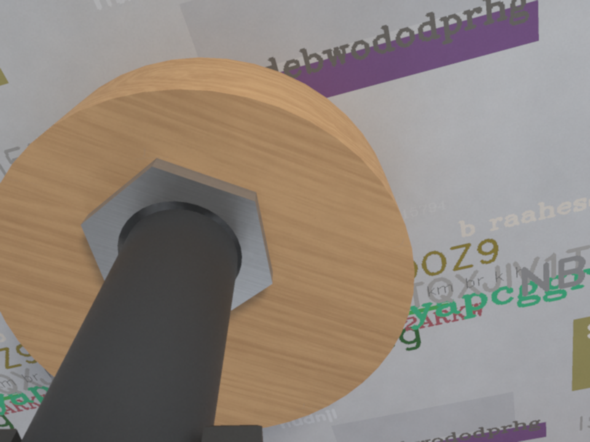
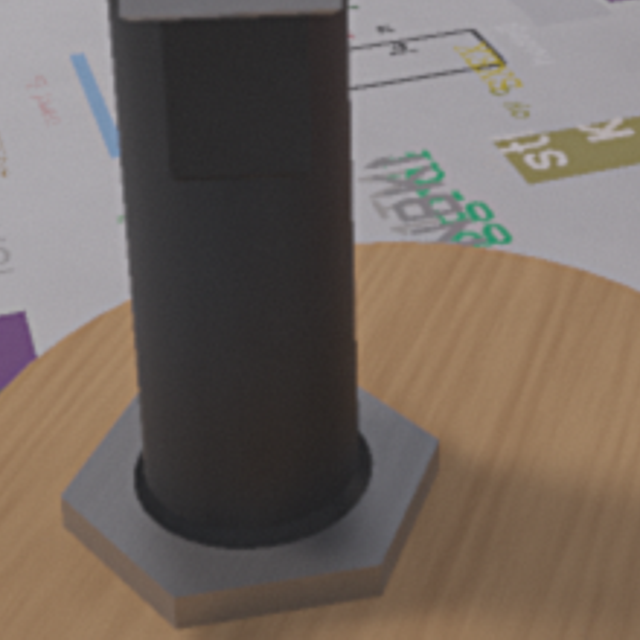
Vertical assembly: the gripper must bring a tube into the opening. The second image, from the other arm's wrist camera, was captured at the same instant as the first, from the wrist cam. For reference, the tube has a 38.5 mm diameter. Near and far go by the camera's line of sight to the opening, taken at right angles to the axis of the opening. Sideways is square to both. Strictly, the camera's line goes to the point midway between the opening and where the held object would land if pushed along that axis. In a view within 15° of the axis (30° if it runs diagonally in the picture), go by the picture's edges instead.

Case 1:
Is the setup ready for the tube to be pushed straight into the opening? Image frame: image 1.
Yes. It's lined up and straight, so push it straight in.
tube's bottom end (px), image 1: [181, 257]
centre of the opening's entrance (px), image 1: [180, 255]
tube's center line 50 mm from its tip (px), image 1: [146, 368]
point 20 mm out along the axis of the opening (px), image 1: [168, 291]
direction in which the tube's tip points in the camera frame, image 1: [-0.01, -0.51, 0.86]
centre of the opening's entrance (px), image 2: [253, 467]
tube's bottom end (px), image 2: [252, 456]
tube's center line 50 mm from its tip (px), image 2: [239, 212]
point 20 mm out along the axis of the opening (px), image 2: [248, 373]
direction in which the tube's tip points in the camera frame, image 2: [0.01, 0.93, 0.37]
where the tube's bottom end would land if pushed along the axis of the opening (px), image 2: [252, 464]
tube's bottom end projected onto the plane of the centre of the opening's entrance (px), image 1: [182, 255]
